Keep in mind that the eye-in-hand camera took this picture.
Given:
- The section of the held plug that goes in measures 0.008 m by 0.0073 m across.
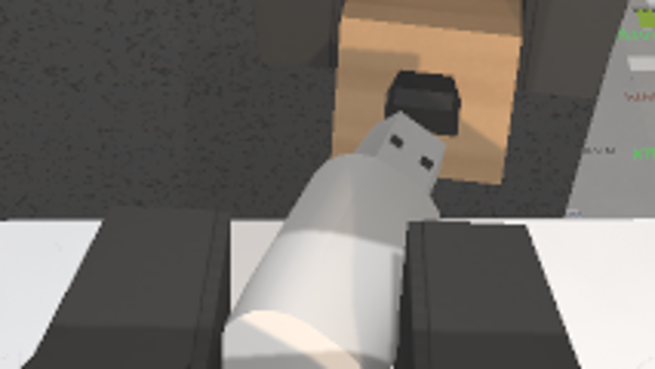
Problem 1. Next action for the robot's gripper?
Swing the held plug's back end 8.6° right and 3.8° away from the camera, pivoting on its tip. Roll it 28.2° counterclockwise, as seen from its back end. Move the held plug 1 mm right and 1 mm away from the camera. Then guide it straight in.
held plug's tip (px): (403, 152)
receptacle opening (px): (423, 103)
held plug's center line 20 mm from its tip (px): (352, 256)
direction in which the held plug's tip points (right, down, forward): [0.23, -0.32, 0.92]
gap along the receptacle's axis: 12 mm
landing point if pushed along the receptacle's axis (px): (412, 94)
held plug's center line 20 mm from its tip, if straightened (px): (385, 275)
